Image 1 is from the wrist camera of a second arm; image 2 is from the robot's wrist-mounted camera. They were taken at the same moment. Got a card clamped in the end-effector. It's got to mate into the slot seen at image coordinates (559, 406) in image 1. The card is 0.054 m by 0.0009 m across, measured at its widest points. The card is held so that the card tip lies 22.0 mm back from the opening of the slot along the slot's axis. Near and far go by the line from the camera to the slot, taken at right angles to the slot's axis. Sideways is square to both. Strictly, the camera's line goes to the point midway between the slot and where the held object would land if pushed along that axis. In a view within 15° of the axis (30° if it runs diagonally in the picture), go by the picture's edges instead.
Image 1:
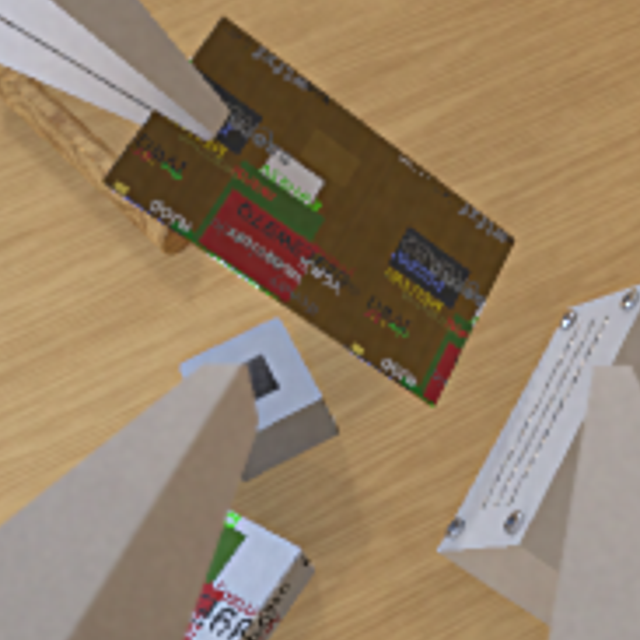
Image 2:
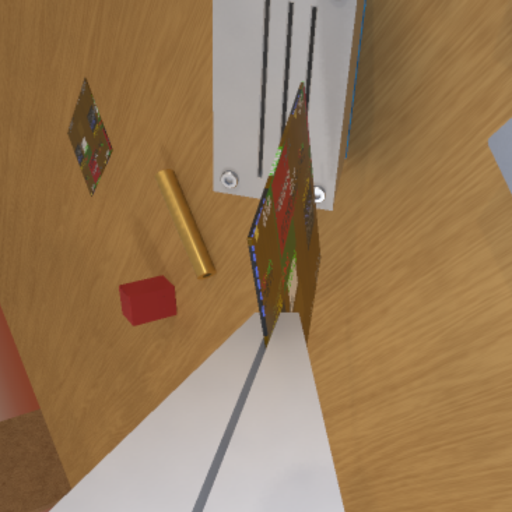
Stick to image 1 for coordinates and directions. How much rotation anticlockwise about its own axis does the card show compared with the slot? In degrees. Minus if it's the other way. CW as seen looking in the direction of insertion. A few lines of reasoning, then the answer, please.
Across its leading end, its midline runs from [436, 403] to [513, 244]
Matched to the slot, that would run from [428, 407] to [522, 238]
So it's rolled about 10° anticlockwise
Final answer: +10

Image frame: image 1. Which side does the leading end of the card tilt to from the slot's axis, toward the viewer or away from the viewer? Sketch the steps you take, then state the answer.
If it were straight, the card would be seen about 73° from end-on
It's seen about 75° from end-on
Its tail end leans 75 - 73 = 2° away from the viewer, so its leading end points toward the viewer
Final answer: toward

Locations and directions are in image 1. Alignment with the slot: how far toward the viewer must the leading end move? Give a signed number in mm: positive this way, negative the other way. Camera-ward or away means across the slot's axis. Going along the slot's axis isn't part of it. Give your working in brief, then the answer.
Image 1: leading end at [476, 320], slot at [559, 406]
Image 2: leading end at [311, 176], slot at [263, 95]
Let g be the gap along the axis, d the offset away from image 1's camera, and s the offset downward in image 1
s ≈ -4.4 mm
In image 1 it looks 28.8 mm out along the axis: 0.93 g + 0.37 d = 28.8
In image 2 it looks 22.6 mm across the axis (right is positive): 1.0 d - 0.03 s = 22.6
Solving: g = 22.0 mm, d = 22.5 mm
Final answer: +22.5
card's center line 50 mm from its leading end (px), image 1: [303, 195]
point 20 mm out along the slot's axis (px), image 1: [495, 357]
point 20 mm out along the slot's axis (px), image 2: [249, 118]
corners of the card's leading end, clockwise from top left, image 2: [301, 86], [304, 86], [320, 253], [317, 253]
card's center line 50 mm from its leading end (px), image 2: [292, 266]
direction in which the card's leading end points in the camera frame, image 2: [-0.03, -0.60, 0.80]
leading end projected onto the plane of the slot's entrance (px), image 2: [321, 147]
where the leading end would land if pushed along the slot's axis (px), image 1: [543, 372]
